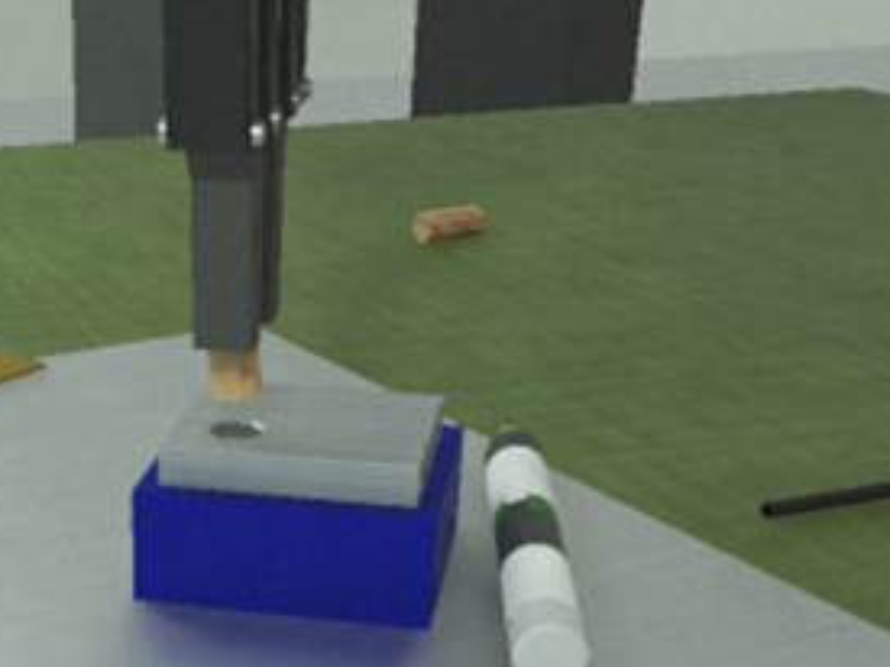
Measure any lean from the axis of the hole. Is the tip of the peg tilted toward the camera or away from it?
away
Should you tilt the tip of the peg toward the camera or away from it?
toward
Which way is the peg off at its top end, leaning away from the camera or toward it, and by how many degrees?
Toward the camera, 7°
